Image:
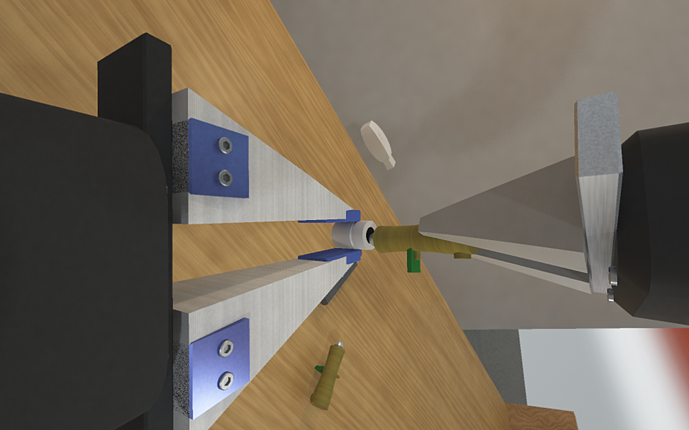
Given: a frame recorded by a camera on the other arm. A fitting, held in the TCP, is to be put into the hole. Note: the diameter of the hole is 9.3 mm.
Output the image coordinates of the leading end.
[372, 239]
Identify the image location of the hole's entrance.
[370, 235]
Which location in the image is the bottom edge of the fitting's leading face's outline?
[372, 245]
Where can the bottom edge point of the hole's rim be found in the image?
[370, 243]
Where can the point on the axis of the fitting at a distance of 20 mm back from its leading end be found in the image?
[402, 238]
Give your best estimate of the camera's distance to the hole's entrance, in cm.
15.6 cm
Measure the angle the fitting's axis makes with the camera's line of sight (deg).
52
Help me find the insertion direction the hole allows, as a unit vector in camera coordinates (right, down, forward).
[-0.79, 0.02, 0.61]
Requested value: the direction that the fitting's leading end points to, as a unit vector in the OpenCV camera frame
[-0.72, 0.09, 0.69]
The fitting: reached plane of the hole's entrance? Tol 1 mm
yes
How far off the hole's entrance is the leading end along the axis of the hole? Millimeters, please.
0.5 mm
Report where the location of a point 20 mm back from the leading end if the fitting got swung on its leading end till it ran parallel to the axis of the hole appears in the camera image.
[404, 241]
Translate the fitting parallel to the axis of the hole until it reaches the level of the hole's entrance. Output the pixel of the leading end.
[371, 239]
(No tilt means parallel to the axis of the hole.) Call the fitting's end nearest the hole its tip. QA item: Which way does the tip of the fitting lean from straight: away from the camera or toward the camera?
The tip leans 6° away from the camera.
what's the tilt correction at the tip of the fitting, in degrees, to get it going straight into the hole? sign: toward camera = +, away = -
+6°
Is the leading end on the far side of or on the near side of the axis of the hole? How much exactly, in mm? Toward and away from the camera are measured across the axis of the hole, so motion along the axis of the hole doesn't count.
1.1 mm to the far side
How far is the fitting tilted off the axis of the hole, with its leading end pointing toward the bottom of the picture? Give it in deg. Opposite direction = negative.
4
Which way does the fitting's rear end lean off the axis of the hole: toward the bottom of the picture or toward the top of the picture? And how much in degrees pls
4 degrees up
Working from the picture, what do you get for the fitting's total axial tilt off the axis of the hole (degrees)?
7
